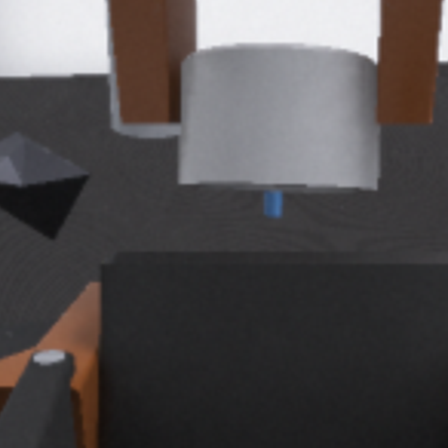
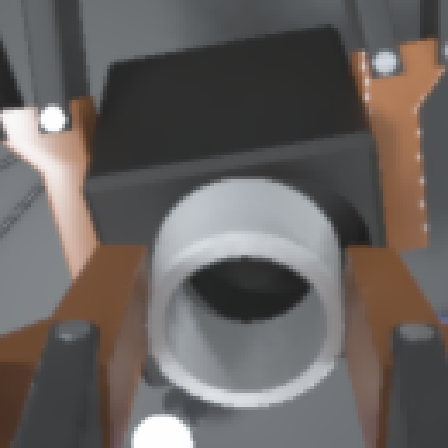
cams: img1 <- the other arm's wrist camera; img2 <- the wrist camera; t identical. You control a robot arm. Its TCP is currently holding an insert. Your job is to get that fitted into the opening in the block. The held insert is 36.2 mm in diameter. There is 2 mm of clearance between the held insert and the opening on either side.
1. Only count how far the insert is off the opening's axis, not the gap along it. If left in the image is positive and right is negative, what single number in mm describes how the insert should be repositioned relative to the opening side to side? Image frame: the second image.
-6.6 mm
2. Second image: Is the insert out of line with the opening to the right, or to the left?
left
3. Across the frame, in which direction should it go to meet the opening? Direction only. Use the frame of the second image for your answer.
right
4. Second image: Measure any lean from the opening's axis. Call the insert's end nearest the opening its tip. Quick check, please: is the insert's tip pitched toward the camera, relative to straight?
No
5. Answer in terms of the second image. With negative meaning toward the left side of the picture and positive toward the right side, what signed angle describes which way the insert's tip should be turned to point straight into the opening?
-2.2°
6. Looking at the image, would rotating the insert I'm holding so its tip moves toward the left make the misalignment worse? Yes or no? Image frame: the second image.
No
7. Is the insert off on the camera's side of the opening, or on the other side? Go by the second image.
the camera's side
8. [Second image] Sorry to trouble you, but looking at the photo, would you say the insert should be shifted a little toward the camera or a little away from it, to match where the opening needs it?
away
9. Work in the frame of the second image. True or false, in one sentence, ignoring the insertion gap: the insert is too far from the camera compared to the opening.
False, it is not too far from the camera.
